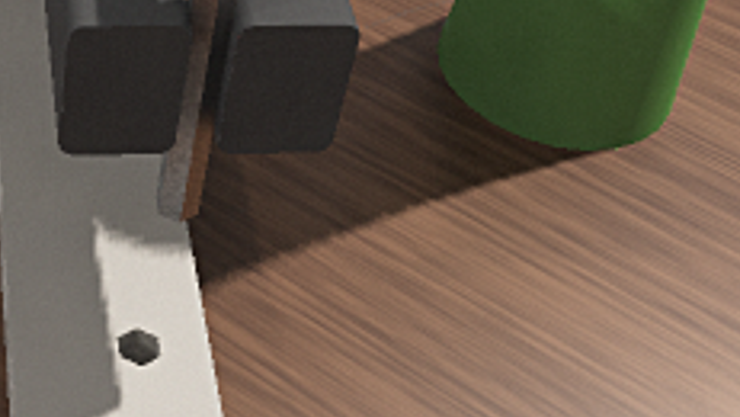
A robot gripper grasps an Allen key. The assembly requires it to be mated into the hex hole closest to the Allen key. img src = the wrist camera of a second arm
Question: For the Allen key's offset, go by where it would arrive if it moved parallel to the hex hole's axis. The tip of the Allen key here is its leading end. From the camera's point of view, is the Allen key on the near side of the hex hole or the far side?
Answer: The far side.
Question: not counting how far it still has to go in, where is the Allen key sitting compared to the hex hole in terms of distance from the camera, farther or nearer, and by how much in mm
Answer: farther, 7.0 mm
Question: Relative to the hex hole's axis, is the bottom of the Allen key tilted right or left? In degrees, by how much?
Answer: 0°
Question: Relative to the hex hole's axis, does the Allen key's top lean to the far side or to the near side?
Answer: near side
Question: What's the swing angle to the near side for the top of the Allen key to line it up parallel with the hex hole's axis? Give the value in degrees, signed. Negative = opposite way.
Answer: -3
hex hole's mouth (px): (139, 347)
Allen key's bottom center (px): (176, 207)
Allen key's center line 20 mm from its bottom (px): (196, 91)
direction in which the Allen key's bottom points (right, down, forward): [-0.04, 0.73, 0.68]
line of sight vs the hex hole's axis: 39°
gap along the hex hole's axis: 18.9 mm
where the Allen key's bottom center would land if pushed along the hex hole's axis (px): (159, 307)
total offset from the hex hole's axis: 7.2 mm
